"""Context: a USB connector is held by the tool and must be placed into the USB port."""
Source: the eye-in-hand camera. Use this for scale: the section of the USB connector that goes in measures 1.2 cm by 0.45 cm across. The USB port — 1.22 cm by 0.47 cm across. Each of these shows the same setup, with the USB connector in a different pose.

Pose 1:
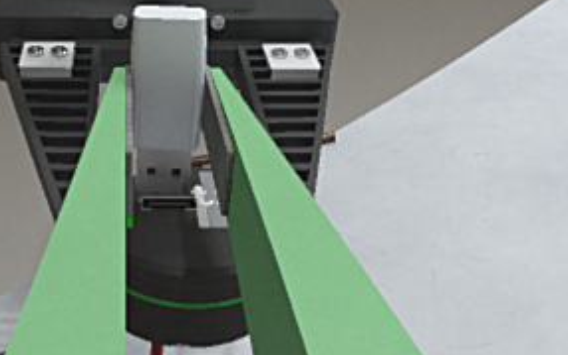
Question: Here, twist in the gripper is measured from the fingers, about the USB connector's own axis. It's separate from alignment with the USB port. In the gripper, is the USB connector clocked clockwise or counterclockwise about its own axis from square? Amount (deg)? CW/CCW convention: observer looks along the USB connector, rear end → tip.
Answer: 6° clockwise
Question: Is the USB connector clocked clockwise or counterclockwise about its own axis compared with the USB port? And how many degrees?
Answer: 6° clockwise
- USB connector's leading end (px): (163, 188)
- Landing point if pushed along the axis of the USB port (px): (162, 203)
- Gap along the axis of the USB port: 4.0 mm

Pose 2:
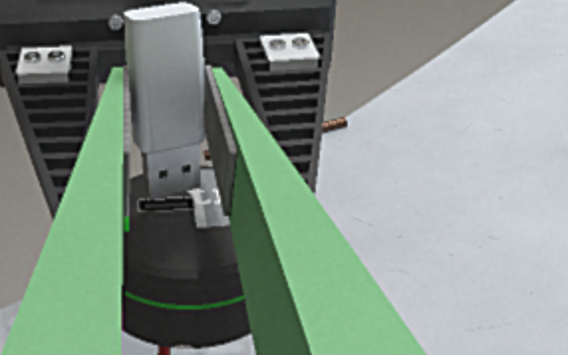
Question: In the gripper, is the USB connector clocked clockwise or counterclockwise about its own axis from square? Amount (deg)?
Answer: 17° counterclockwise
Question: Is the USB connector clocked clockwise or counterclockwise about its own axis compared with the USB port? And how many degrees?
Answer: 17° counterclockwise
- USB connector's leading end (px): (172, 189)
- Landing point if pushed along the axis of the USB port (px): (172, 205)
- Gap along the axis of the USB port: 4.2 mm

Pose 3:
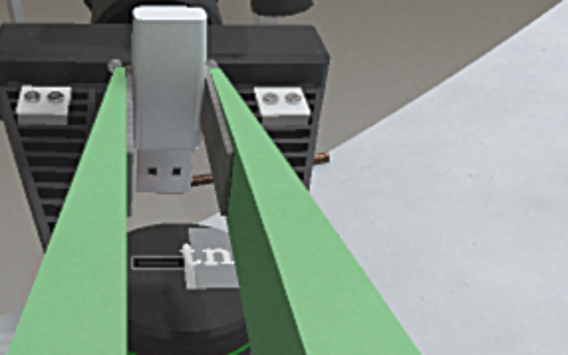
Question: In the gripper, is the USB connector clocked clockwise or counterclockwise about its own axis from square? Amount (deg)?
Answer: 0°
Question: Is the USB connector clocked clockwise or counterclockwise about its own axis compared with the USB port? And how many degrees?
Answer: 0°
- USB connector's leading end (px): (163, 188)
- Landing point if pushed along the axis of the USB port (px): (158, 262)
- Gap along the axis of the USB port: 21.4 mm
